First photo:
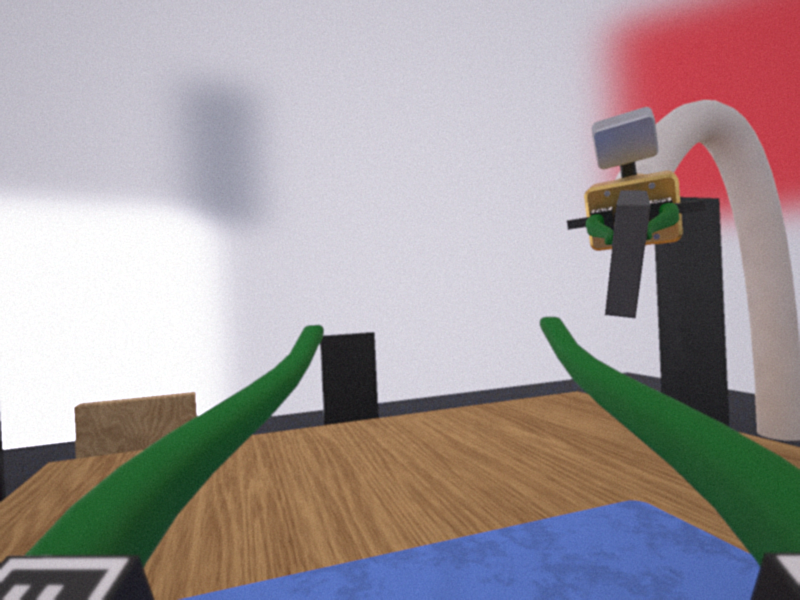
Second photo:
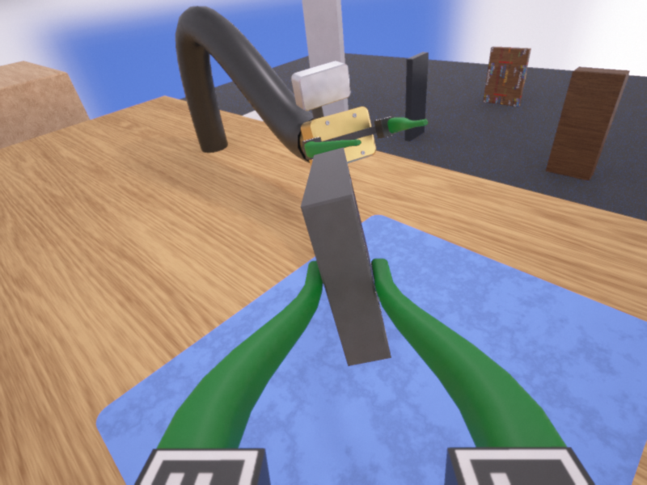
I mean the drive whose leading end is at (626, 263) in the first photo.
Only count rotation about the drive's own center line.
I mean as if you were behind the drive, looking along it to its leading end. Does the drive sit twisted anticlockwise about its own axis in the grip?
yes

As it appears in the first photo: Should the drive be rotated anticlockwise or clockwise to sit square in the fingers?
anticlockwise

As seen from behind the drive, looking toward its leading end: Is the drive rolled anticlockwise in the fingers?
yes
